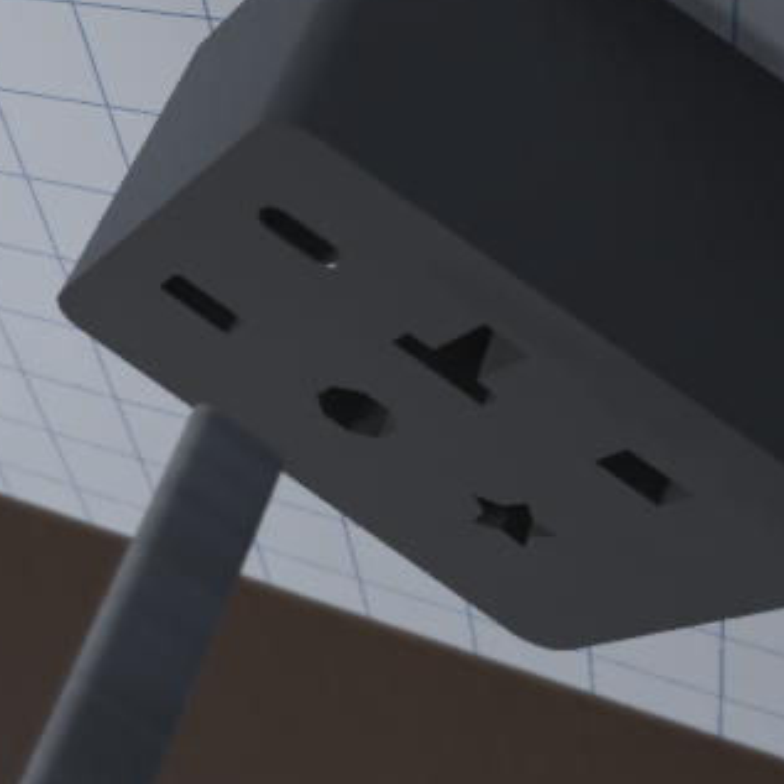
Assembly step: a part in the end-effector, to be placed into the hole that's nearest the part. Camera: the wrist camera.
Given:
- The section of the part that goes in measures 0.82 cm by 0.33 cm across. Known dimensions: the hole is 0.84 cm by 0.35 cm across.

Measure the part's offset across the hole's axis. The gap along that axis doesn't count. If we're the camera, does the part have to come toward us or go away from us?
away from us

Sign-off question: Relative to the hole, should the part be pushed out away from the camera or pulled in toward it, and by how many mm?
Out away from the camera, 6.0 mm

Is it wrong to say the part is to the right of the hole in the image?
No
